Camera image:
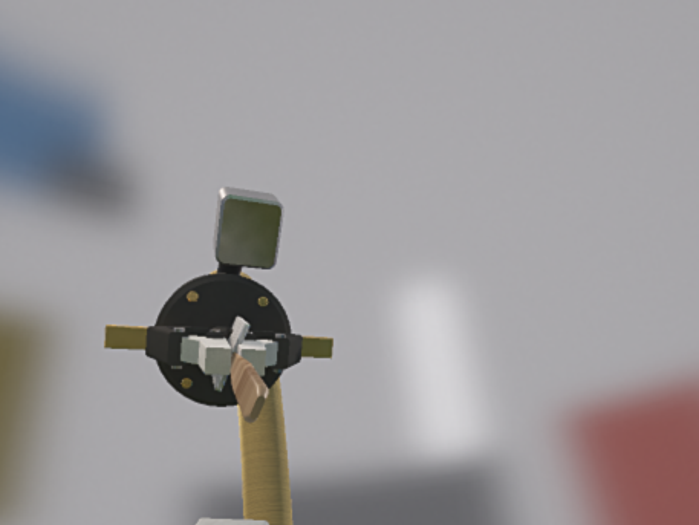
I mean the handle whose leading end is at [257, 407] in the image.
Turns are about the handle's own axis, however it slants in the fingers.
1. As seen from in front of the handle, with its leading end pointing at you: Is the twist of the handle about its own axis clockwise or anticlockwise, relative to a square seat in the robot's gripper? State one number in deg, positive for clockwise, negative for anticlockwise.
+19

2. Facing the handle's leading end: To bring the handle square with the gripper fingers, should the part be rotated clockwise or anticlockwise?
Anticlockwise

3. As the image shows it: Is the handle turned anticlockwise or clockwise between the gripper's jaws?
Clockwise

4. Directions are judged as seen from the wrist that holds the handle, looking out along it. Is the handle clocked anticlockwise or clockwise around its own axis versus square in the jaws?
Anticlockwise
